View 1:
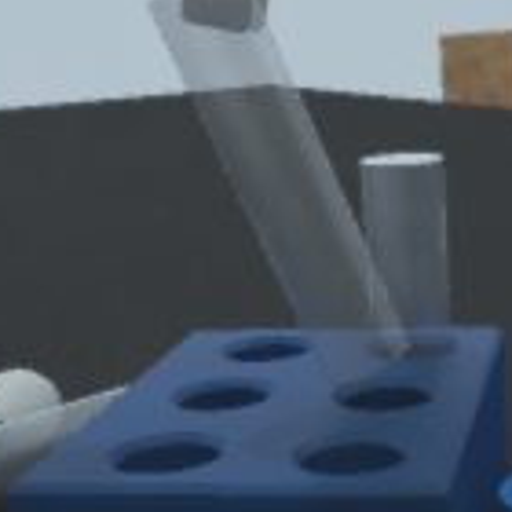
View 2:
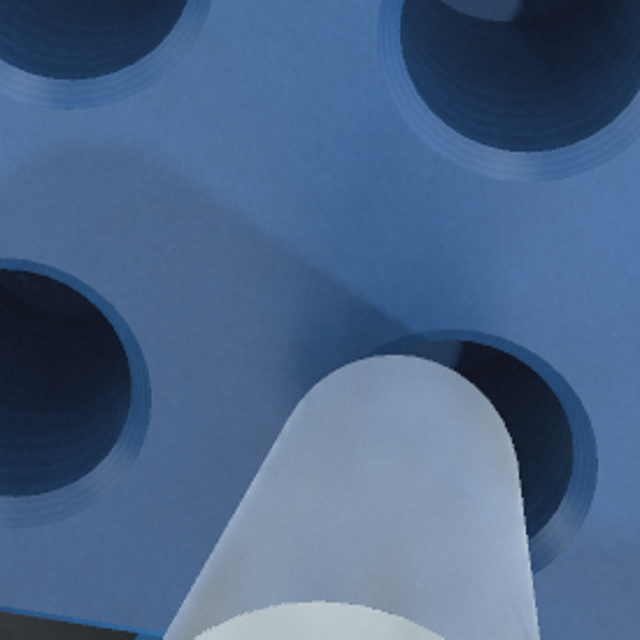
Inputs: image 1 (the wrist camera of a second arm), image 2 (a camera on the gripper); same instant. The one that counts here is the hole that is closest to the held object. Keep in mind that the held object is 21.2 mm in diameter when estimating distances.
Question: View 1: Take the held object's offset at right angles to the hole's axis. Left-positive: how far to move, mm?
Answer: -3.6 mm

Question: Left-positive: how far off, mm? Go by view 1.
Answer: 3.6 mm

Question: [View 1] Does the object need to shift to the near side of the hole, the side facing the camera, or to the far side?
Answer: far

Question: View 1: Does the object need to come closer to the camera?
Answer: No.

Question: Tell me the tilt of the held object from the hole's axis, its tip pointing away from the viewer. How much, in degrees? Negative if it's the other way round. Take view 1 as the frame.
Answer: +1

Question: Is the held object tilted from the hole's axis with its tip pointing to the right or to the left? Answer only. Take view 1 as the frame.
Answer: Right

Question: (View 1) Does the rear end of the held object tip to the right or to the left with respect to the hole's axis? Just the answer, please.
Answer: Left

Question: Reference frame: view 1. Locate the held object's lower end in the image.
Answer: x=369, y=365

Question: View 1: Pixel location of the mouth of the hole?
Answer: x=386, y=393

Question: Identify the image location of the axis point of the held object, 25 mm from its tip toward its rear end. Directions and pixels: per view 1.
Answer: x=324, y=269

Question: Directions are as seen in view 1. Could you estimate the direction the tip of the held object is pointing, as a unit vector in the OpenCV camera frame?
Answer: [0.37, 0.83, 0.42]

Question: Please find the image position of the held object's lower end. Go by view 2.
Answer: x=396, y=479

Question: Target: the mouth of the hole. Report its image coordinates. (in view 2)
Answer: x=451, y=465

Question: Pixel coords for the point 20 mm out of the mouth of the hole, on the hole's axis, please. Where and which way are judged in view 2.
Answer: x=458, y=592

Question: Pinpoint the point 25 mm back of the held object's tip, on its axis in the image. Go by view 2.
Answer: x=384, y=541

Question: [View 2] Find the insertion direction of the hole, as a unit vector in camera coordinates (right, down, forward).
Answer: [0.03, -0.20, 0.98]

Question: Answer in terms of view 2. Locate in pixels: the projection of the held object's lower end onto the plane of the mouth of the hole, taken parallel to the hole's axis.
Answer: x=395, y=430

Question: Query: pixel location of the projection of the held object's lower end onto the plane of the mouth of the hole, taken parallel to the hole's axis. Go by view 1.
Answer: x=371, y=400

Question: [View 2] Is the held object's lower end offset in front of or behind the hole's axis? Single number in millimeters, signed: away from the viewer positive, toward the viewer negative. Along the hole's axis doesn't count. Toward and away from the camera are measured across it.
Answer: -3.5

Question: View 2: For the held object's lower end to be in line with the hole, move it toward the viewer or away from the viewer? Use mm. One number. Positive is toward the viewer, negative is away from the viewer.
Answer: -3.5
